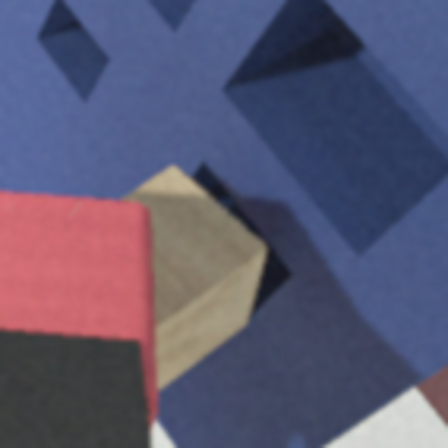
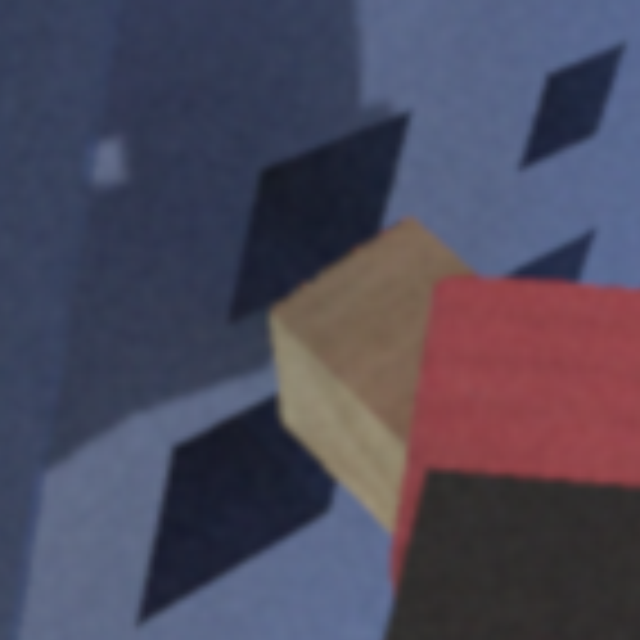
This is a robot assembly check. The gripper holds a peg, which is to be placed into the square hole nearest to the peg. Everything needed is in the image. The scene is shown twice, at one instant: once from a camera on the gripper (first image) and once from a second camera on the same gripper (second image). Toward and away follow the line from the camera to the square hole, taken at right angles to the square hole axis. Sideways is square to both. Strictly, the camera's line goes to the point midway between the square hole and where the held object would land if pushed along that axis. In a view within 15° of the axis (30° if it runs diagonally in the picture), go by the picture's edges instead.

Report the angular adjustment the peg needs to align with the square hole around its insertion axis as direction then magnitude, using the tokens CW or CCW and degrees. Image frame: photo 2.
CW 16.5

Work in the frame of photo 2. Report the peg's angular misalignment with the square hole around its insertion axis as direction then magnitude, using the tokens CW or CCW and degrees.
CCW 16.5

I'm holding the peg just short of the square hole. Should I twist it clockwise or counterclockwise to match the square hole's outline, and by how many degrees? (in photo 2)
Clockwise, 16.5 degrees.

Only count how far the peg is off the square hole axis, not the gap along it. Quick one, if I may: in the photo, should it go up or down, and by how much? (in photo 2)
Up, 3.6 mm

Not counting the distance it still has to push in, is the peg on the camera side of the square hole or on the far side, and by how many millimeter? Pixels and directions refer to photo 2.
On the far side, 3.8 mm.

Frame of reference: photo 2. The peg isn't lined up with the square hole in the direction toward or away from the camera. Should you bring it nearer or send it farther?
Nearer
